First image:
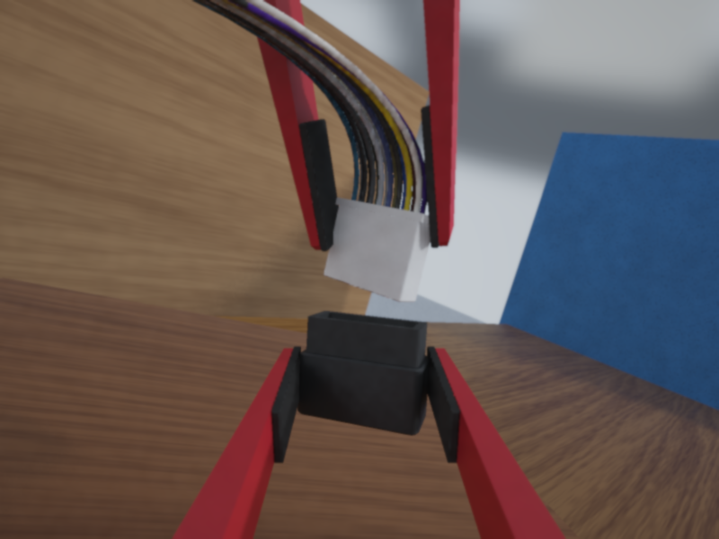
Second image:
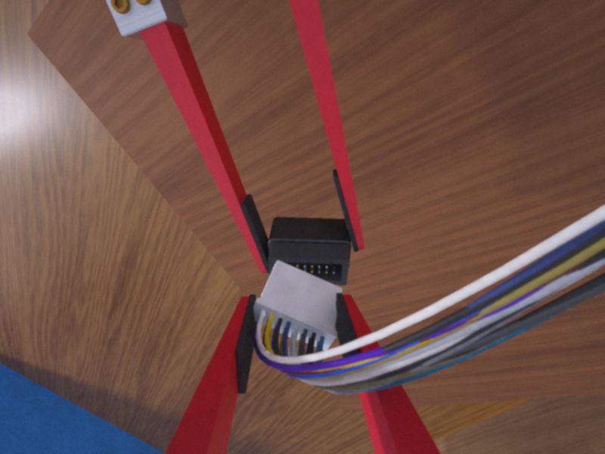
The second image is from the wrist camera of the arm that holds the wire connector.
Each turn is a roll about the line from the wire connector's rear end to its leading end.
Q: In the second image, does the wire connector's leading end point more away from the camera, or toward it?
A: away
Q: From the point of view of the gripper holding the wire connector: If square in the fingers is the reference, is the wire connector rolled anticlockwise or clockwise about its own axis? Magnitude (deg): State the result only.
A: 19.8° clockwise
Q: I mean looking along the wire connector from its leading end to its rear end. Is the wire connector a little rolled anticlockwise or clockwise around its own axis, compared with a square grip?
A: anticlockwise
